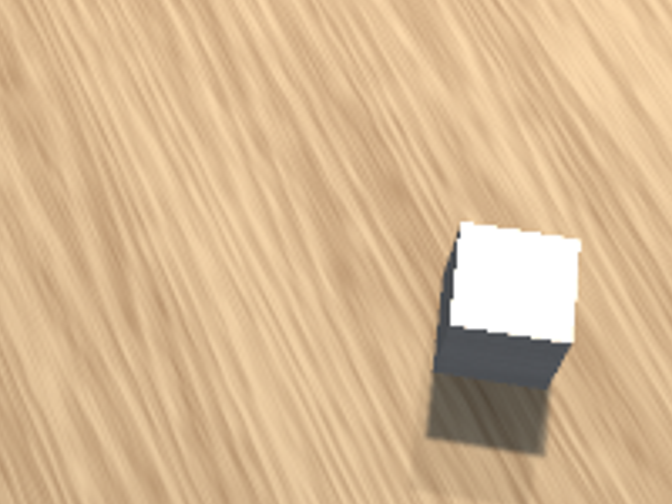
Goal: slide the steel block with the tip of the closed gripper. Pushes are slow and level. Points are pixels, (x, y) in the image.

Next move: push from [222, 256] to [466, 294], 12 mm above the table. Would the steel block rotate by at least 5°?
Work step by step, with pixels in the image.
In the image, it goes mostly right.
The center of mass is at [504, 307]. Projected to the push's height, it's at [507, 300].
The push's line passes through the center of mass.
Pushing right, through the center of mass, slides it with almost no turn.
Answer: No.
